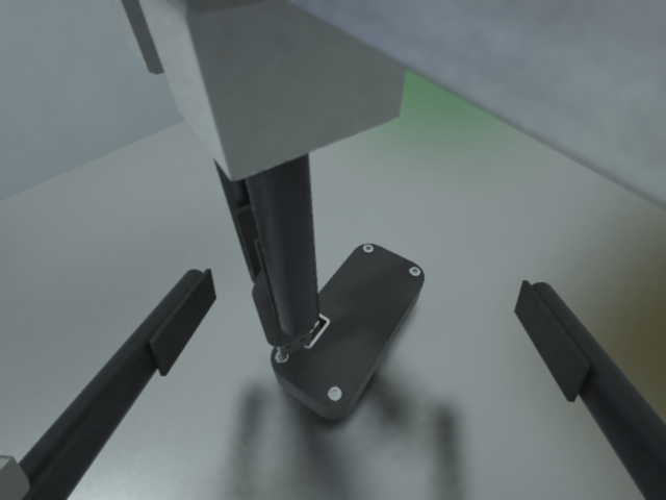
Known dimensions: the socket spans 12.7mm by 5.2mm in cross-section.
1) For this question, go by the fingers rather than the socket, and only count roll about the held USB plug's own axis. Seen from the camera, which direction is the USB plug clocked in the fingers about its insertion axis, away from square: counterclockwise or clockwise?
clockwise

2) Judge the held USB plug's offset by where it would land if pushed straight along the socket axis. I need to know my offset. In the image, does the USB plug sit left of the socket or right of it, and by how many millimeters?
Left of it, 7.6 mm

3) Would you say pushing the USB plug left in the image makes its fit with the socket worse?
Yes

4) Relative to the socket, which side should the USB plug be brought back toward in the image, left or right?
Right

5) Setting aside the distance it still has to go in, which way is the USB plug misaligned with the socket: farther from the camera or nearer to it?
Nearer

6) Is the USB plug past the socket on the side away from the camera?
No

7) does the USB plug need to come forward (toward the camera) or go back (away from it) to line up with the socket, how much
back, 7.1 mm

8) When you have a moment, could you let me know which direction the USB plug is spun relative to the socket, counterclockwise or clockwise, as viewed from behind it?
Clockwise

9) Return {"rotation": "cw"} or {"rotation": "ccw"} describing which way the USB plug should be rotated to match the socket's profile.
{"rotation": "ccw"}

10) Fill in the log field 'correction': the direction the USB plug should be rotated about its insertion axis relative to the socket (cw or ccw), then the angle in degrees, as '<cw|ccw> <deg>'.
ccw 26
